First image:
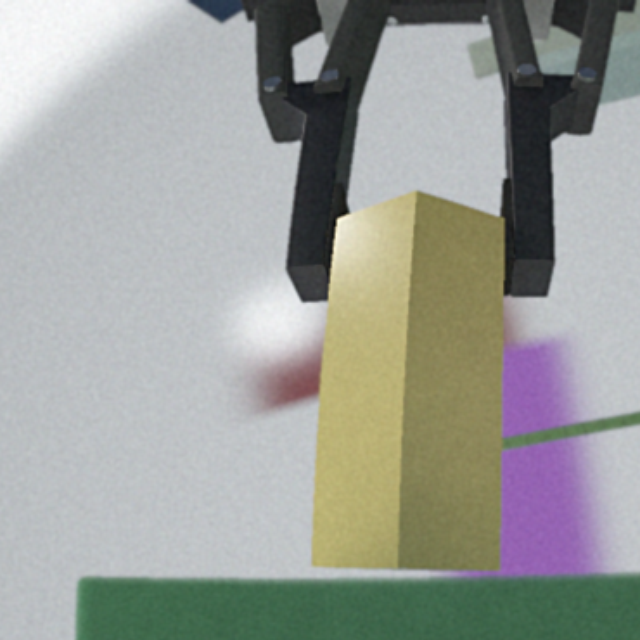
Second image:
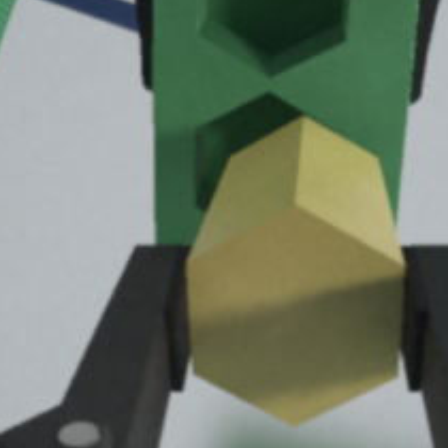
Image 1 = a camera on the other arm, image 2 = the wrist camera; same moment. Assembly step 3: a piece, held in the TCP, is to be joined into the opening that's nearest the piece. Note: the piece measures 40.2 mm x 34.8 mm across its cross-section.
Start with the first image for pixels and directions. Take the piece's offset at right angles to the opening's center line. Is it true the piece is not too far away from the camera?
No

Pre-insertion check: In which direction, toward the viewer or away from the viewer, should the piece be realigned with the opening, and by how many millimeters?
Toward the viewer, 4.3 mm

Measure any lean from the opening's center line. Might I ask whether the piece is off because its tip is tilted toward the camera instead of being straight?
No

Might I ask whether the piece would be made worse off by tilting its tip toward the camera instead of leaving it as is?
No

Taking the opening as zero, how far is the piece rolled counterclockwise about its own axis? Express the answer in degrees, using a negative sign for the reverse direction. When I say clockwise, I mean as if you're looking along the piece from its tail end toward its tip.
3
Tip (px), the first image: (409, 569)
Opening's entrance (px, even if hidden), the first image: (457, 612)
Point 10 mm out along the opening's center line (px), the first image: (456, 559)
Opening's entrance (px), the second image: (266, 171)
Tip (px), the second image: (303, 197)
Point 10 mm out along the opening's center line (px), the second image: (264, 185)
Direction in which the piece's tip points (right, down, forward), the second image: [0.03, -0.34, 0.94]
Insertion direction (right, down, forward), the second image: [0.00, -0.42, 0.91]
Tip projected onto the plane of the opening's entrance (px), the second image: (303, 185)
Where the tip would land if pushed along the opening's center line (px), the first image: (409, 613)

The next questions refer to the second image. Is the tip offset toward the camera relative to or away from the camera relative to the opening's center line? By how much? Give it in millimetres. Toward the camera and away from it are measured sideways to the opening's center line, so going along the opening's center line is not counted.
Away, 3.4 mm

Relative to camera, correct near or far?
Near
